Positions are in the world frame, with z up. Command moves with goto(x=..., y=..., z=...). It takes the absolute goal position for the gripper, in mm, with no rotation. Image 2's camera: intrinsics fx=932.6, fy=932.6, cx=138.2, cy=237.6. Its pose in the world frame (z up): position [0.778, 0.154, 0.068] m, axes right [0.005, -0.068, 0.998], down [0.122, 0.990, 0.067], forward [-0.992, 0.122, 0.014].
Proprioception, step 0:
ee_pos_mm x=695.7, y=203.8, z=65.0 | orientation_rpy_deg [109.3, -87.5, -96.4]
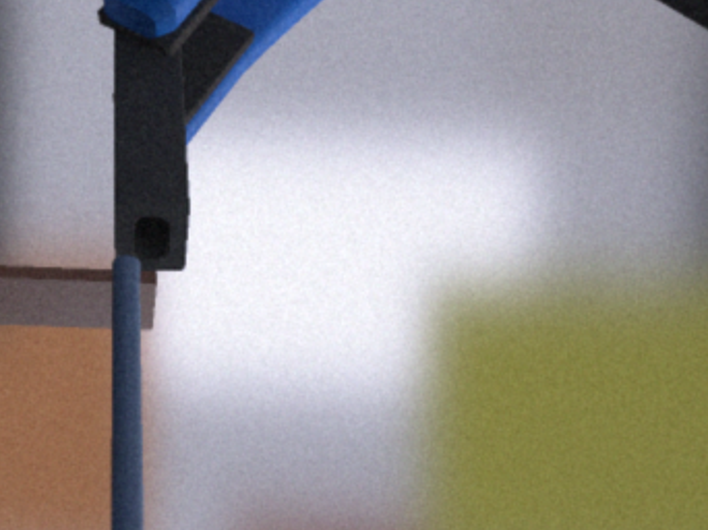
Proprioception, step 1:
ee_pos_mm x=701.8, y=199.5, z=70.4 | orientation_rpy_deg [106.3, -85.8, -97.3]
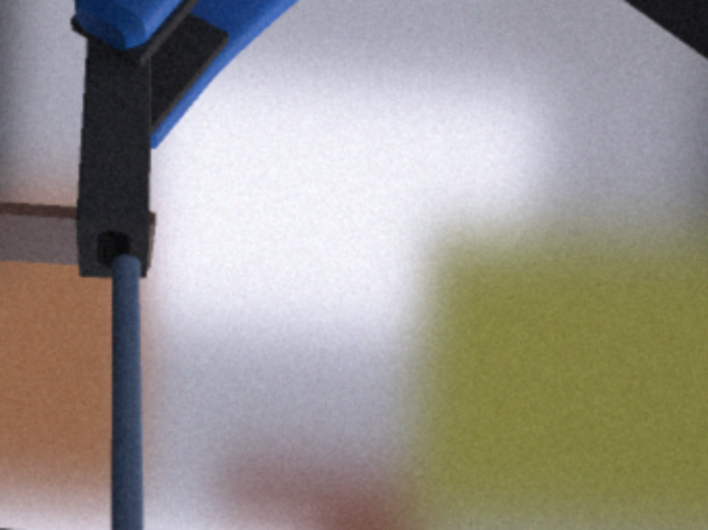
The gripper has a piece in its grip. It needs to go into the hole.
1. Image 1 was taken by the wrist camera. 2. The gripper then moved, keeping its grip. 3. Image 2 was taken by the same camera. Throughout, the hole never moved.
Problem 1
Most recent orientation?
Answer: [106.3, -85.8, -97.3]
